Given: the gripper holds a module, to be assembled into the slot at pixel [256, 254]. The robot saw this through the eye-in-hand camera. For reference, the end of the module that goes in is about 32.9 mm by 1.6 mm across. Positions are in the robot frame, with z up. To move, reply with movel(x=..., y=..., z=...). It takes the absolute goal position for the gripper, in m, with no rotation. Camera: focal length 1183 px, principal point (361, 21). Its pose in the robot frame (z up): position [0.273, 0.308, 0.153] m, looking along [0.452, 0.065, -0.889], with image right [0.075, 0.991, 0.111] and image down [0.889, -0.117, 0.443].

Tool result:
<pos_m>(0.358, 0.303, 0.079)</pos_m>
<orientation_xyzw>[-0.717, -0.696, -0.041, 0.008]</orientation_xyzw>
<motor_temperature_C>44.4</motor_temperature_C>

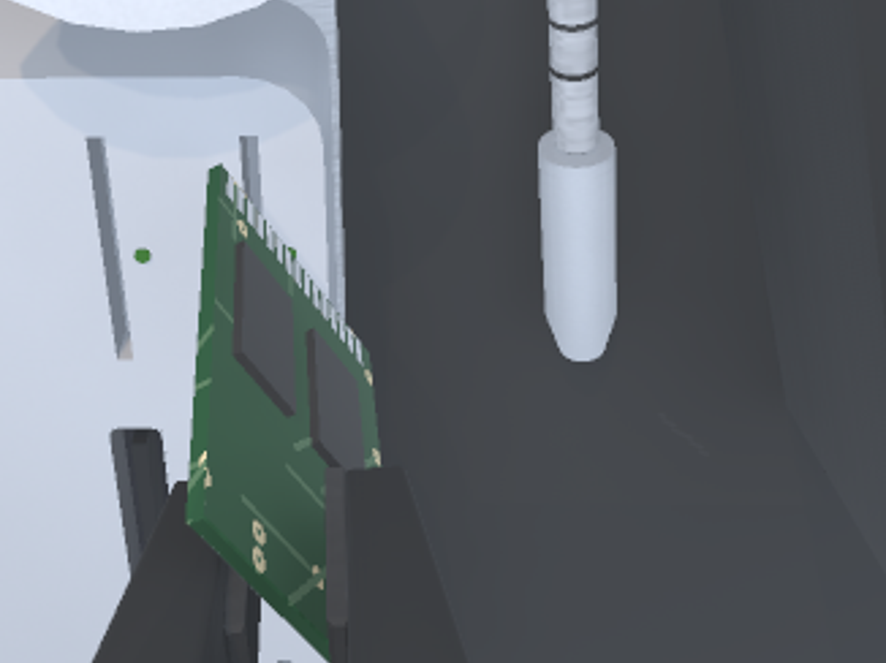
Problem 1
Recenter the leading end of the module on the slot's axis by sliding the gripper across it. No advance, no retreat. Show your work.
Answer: Now at (0.358, 0.303, 0.079)
Move by (0.004, -0.005, -0.001)
x: 0.358 + 0.004 = 0.362
y: 0.303 - 0.005 = 0.298
z: 0.079 - 0.001 = 0.078
So: movel(x=0.362, y=0.298, z=0.078)
